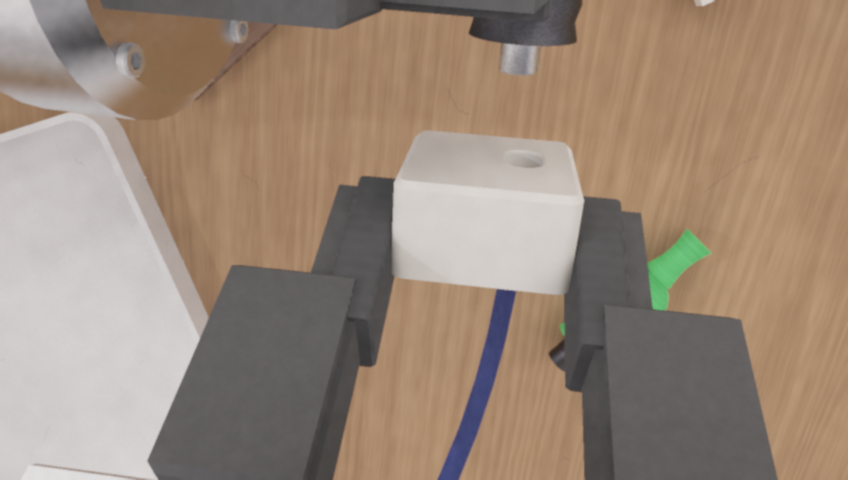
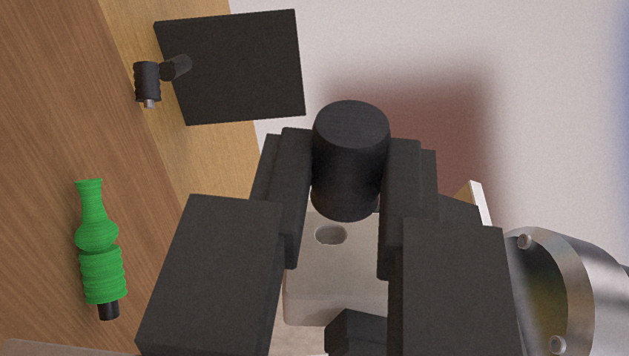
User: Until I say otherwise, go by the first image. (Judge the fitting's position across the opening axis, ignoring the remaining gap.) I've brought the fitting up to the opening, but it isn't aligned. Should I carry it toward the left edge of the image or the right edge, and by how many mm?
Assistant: The right edge, 2.5 mm
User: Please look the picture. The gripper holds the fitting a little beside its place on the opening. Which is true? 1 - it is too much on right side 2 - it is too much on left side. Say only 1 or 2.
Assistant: 2
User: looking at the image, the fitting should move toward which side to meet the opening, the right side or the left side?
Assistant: the right side
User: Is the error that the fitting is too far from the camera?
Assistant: No
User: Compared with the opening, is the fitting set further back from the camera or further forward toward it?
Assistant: Further forward
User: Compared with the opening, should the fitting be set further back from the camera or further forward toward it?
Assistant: Further back
